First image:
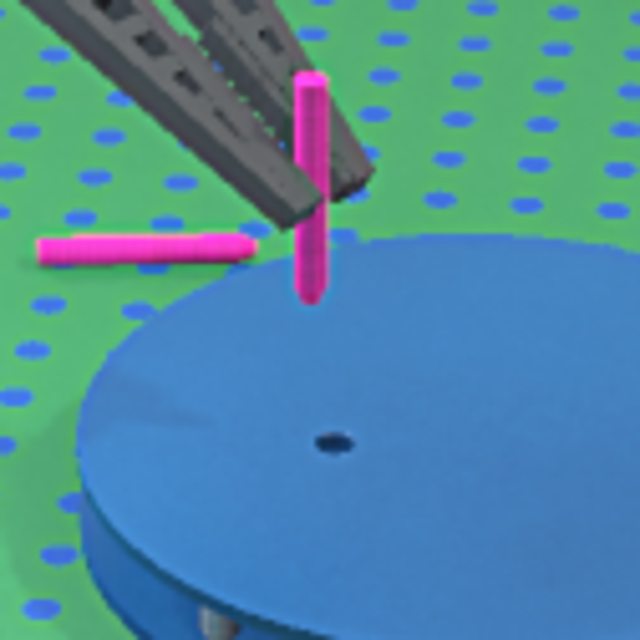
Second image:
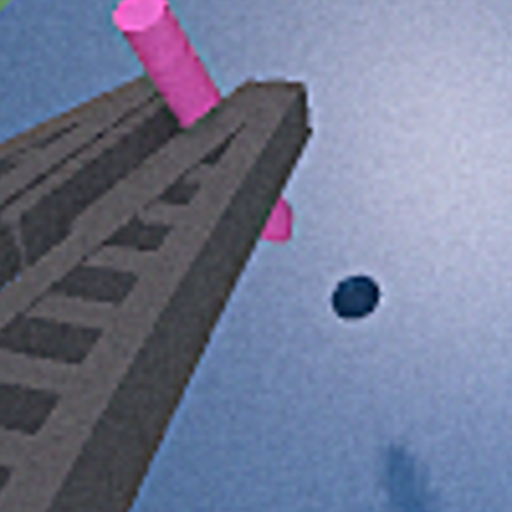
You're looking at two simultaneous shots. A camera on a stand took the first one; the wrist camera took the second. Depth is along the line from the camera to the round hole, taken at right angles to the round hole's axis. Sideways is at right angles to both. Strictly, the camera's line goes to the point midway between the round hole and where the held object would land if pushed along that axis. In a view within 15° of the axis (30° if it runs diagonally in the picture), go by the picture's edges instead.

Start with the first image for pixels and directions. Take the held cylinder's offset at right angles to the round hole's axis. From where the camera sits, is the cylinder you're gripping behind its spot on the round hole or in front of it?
Behind

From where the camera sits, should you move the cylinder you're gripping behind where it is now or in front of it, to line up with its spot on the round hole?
In front

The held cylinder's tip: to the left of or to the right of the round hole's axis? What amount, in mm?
left, 3.1 mm
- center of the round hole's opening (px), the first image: (334, 442)
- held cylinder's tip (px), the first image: (310, 301)
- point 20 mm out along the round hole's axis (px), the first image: (334, 309)
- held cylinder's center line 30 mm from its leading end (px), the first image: (310, 92)
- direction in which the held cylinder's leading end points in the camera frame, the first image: [-0.02, 0.81, 0.58]
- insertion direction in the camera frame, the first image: [-0.02, 0.81, 0.58]
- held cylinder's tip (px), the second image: (281, 233)
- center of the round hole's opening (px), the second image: (355, 297)
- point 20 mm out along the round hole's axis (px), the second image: (289, 195)
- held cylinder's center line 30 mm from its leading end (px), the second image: (149, 24)
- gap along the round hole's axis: 19.8 mm
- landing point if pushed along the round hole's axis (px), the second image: (349, 330)
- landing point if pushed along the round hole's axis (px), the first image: (310, 433)

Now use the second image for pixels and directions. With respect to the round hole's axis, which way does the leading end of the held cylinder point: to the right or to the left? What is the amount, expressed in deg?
0°
